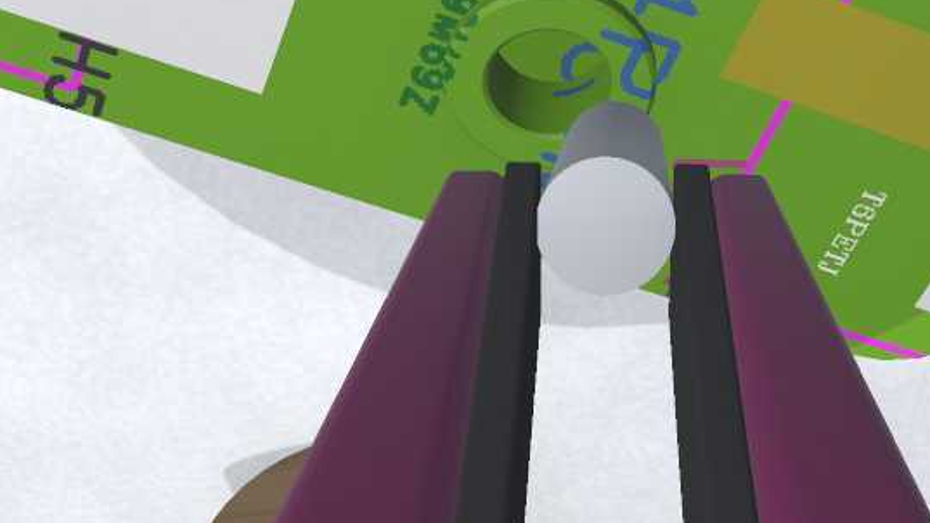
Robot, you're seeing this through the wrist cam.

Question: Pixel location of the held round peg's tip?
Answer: [614, 150]

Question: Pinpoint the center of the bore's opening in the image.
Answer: [549, 85]

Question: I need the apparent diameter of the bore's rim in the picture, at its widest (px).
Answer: 125 px

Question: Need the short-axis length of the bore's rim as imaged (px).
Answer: 103 px

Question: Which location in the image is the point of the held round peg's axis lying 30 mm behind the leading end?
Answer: [606, 220]

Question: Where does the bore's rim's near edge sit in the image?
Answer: [550, 32]

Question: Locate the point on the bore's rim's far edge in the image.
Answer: [548, 136]

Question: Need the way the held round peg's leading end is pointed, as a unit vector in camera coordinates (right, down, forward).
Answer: [0.00, -0.06, 1.00]

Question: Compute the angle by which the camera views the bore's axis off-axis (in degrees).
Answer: 34°

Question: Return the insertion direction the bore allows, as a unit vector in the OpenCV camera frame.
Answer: [-0.01, -0.55, 0.84]

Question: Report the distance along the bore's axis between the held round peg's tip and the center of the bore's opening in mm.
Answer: 4.8 mm

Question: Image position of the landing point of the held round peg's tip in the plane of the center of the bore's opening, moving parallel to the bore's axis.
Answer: [614, 110]

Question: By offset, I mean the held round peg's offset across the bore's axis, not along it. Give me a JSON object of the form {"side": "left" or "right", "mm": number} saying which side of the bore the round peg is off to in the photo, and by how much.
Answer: {"side": "right", "mm": 4.7}

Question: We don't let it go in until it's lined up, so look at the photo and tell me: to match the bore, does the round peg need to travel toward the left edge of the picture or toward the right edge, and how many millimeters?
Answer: Toward the left edge, 4.7 mm

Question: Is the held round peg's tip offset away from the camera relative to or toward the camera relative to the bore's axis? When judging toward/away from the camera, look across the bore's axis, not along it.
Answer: Away

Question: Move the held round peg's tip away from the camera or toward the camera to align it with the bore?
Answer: Toward

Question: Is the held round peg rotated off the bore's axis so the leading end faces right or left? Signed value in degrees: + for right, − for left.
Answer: 2

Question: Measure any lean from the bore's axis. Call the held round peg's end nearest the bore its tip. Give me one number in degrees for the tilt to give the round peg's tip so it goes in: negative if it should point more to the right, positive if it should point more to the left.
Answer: +2°

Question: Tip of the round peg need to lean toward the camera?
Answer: Yes
